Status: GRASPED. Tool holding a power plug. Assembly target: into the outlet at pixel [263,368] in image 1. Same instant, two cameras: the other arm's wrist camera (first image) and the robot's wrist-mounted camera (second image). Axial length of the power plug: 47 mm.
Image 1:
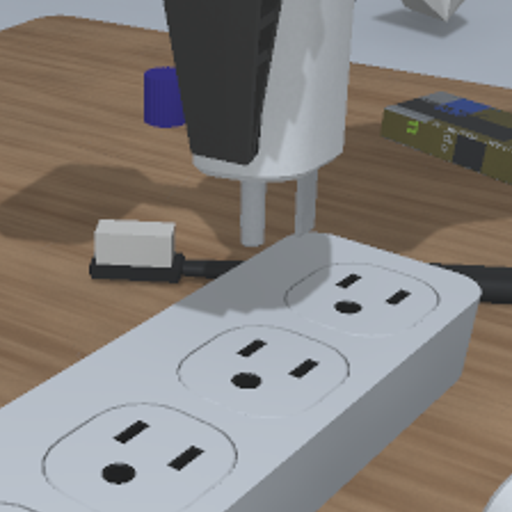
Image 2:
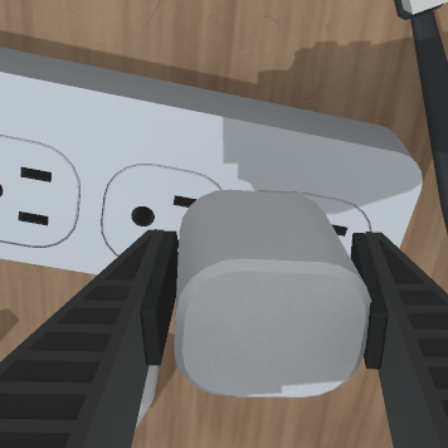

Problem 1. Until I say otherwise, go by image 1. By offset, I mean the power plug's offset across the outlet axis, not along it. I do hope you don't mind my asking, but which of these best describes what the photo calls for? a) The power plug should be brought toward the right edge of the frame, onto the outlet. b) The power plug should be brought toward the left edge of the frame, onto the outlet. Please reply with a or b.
a

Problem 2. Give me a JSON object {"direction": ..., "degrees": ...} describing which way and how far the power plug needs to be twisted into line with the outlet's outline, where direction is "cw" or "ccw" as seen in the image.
{"direction": "cw", "degrees": 6}

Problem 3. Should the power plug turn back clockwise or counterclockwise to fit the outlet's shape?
clockwise

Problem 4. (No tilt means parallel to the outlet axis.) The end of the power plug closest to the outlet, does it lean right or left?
It leans right.

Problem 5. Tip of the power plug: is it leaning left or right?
Right.

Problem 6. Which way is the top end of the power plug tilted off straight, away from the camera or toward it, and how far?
Away from the camera, 6 degrees

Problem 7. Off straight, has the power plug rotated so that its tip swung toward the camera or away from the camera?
Toward the camera

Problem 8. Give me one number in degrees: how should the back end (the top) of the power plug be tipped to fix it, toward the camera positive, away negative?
+6°

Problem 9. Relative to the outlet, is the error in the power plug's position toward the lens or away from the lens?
Away from the lens

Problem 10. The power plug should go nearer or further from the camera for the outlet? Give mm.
Nearer, 23 mm.

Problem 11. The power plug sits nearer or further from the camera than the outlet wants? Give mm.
Further, 23 mm.
